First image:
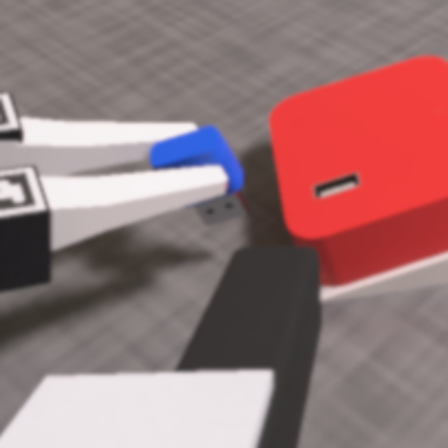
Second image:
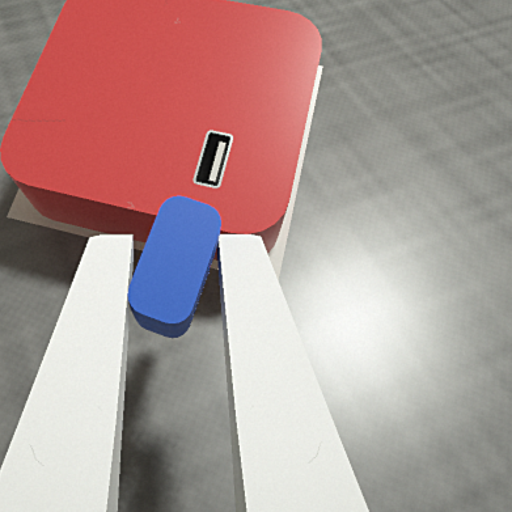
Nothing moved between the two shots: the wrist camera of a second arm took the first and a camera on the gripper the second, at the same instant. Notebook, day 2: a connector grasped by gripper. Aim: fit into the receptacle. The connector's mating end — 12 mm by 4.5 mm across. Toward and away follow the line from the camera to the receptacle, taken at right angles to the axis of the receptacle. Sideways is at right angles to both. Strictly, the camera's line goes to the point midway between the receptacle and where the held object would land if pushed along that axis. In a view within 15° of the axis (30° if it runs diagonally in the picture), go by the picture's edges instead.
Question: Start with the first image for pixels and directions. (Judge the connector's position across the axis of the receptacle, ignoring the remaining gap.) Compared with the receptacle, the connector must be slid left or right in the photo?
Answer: Right
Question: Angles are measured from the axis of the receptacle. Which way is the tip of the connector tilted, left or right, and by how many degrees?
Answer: Right, 4 degrees
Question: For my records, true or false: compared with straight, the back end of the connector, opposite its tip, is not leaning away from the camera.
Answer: True
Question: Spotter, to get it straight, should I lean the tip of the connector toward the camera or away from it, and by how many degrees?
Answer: Toward the camera, 4°
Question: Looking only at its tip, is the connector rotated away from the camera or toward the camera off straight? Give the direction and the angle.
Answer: Away from the camera, 4°
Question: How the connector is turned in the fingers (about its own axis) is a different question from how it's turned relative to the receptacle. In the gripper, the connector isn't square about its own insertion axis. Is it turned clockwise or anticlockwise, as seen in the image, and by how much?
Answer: clockwise, 20°
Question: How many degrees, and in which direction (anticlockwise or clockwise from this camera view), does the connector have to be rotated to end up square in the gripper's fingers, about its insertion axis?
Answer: 20°, anticlockwise
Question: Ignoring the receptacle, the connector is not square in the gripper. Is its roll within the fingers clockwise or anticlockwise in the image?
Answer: Clockwise
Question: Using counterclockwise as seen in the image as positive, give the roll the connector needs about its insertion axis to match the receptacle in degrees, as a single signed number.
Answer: 5
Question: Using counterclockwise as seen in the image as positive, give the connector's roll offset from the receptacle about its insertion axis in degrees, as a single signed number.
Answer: -5
